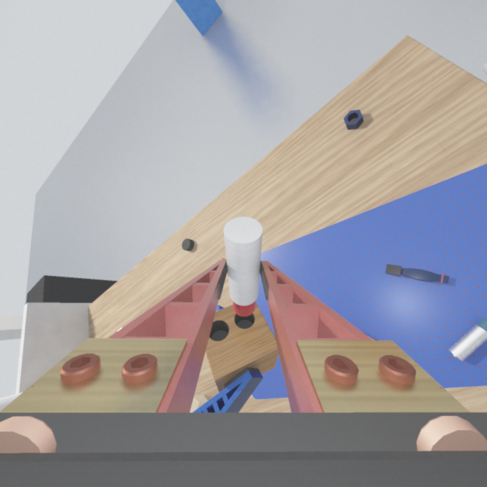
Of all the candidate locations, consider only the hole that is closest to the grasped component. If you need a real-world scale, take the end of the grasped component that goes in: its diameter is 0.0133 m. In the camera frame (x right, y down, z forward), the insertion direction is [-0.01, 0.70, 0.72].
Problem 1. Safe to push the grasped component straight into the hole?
Yes. It's lined up and straight, so slide it straight in.
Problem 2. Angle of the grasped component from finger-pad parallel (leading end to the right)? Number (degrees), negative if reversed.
1
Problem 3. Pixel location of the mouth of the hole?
[244, 318]
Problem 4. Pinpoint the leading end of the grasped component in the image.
[244, 306]
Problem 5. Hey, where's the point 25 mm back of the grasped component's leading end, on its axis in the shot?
[243, 283]
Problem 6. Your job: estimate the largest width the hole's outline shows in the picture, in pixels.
21 px
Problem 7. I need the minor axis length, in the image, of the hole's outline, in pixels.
20 px
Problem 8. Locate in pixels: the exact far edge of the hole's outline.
[244, 309]
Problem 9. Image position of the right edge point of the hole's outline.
[254, 318]
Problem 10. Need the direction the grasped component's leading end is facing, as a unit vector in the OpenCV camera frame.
[-0.01, 0.70, 0.72]
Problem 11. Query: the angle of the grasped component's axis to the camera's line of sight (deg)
28°
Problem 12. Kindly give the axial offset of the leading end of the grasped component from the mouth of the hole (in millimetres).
16 mm
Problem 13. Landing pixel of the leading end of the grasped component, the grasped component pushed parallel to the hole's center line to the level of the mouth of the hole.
[244, 318]
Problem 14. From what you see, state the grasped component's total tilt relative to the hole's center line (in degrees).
0°
